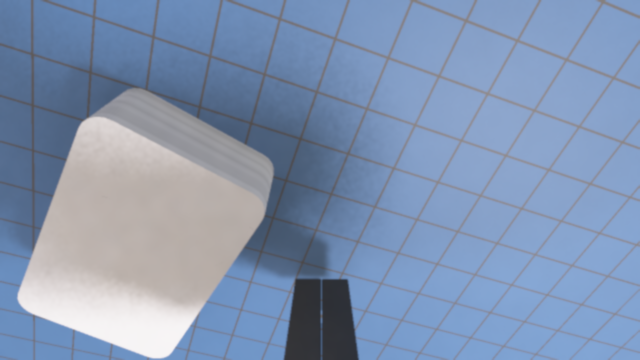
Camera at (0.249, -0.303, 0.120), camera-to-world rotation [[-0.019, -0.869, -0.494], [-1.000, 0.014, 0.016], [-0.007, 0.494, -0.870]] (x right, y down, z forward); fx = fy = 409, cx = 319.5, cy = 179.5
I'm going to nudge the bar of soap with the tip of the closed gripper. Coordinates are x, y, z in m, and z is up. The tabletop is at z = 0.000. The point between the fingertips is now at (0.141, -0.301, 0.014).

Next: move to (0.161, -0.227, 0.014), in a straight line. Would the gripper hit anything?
Yes
